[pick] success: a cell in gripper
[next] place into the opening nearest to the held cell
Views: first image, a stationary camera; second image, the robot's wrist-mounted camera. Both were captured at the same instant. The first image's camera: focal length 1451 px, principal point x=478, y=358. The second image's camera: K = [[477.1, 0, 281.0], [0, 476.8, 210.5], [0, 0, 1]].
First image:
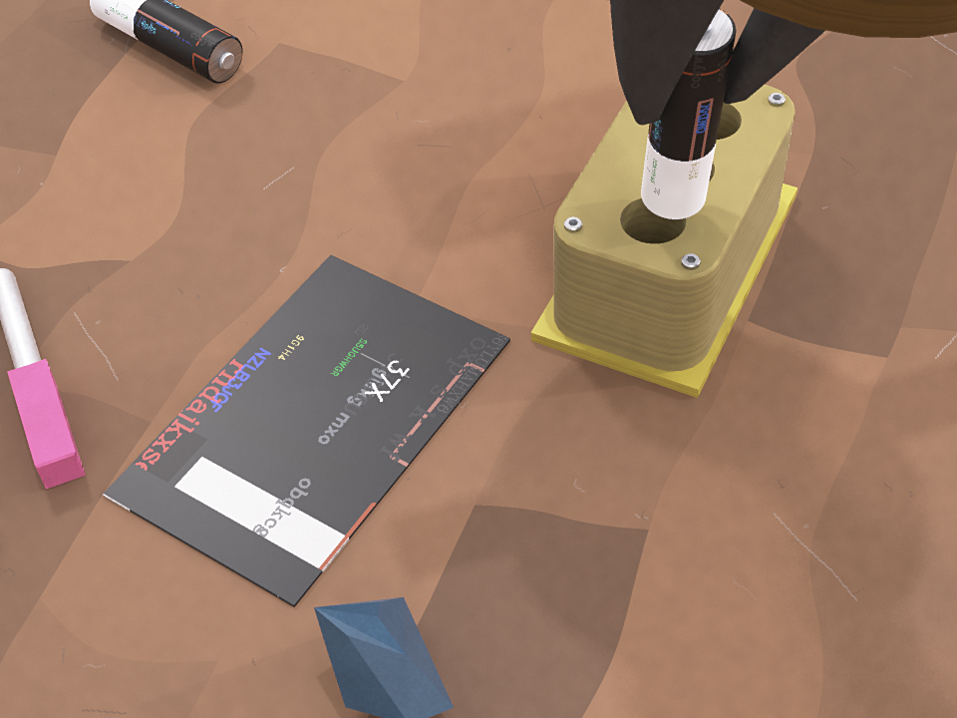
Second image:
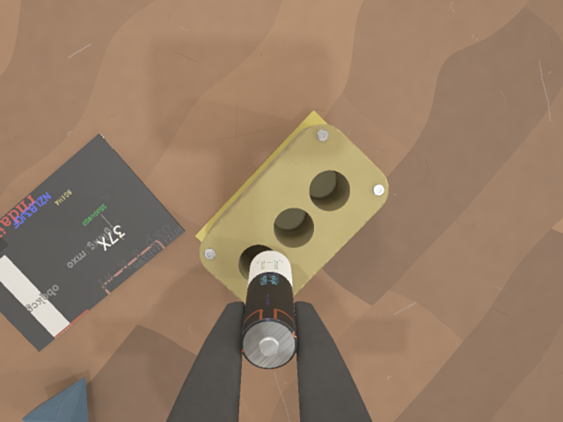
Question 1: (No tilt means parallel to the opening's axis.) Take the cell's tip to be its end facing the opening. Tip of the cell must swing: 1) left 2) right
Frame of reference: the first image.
2
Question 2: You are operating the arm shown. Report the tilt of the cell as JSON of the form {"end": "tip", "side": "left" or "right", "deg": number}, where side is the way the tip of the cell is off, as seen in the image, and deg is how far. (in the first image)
{"end": "tip", "side": "left", "deg": 2.2}
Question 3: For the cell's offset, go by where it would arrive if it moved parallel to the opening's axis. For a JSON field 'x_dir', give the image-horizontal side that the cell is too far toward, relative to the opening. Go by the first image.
right
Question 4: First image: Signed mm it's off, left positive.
-4 mm
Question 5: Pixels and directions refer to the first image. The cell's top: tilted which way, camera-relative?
Toward the camera.
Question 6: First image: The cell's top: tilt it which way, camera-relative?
Away from the camera.
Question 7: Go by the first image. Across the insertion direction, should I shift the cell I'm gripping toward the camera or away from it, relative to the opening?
I should shift it toward the camera.
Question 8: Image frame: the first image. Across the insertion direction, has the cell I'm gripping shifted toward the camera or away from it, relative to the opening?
It has shifted away from the camera.
